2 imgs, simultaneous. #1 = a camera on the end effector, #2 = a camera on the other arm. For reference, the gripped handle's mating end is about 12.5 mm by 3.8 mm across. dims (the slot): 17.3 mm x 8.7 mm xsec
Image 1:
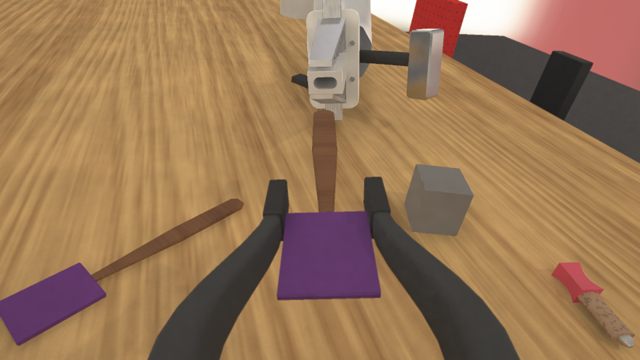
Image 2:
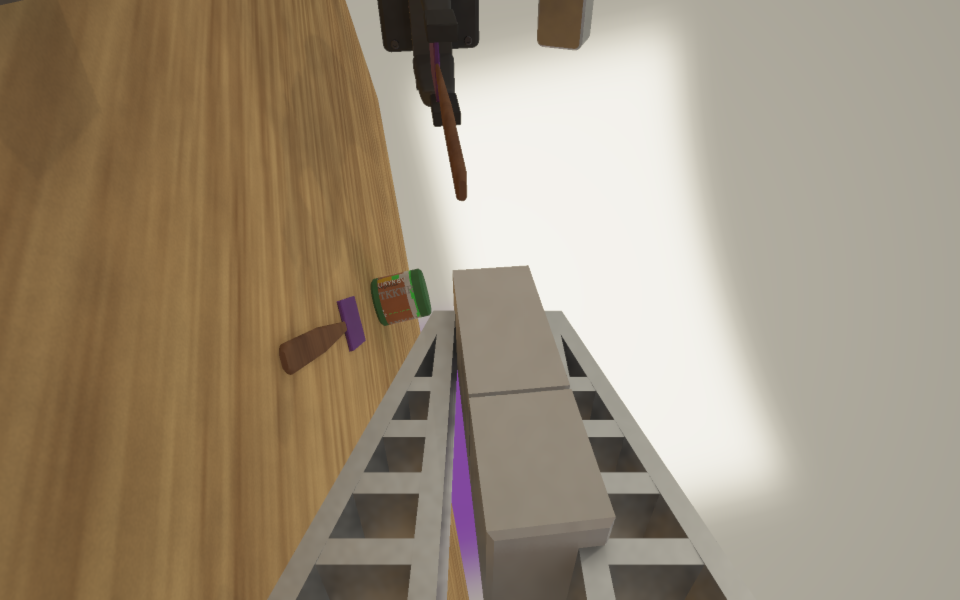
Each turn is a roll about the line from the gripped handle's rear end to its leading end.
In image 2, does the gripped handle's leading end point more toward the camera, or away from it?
Toward
